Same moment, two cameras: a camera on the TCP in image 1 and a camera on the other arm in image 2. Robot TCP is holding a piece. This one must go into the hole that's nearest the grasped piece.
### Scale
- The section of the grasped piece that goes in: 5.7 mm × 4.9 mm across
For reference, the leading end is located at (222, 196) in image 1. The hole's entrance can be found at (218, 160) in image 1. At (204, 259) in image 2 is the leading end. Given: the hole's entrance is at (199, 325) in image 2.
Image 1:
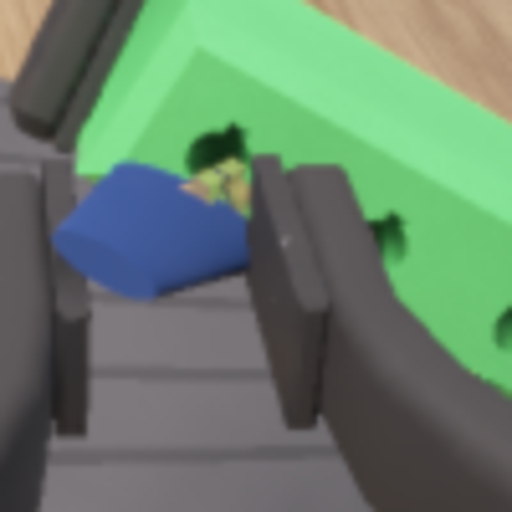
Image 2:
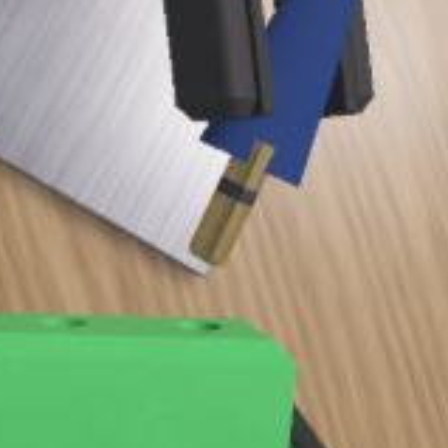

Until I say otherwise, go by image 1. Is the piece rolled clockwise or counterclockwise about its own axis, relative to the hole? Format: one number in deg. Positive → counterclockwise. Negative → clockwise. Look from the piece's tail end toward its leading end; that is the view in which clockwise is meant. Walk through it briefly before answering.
Across its leading end, its midline runs from (200, 184) to (244, 209)
Matched to the hole, that would run from (201, 182) to (243, 211)
So it's rolled about 4° counterclockwise
So: 4

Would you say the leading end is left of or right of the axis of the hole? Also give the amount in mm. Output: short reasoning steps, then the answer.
Leading end at (222, 196), hole at (218, 160)
Gap along the axis ≈ 7.9 mm
Pushed straight in, it lands at (217, 158)
Its miss has a component of 0.7 px left
Scale that way ≈ 11.77 px/mm
Offset = 0.7 / 11.77 = 0.1 mm
So: 0.1 mm left

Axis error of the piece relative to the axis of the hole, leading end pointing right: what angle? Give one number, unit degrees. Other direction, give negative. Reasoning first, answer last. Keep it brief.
Leading end at (222, 196)
30 mm back along its center line: (134, 247)
If it were straight, that would be at (246, 381)
The difference has a component of 93.4 px left
At about 15.33 px/mm, that's 93.4 / 15.33 = 6.1 mm
Its tail end leans asin(6.1 / 30) = 12° that way, so its leading end points right
So: 12

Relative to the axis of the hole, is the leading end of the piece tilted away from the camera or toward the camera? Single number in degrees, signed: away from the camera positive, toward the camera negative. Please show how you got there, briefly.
Leading end at (222, 196)
30 mm back along its center line: (134, 247)
If it were straight, that would be at (246, 381)
The difference has a component of 131.2 px toward the camera
At about 13.48 px/mm, that's 131.2 / 13.48 = 9.7 mm
Its tail end leans asin(9.7 / 30) = 19° that way, so its leading end points away from the camera
So: 19
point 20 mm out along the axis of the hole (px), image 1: (232, 264)
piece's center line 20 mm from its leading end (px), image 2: (275, 105)
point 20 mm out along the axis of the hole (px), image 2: (208, 156)
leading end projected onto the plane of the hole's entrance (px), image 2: (200, 325)

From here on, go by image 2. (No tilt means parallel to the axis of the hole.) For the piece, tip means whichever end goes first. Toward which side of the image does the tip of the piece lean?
Left

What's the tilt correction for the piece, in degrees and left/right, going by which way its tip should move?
22° right

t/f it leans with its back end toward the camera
true

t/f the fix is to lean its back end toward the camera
false
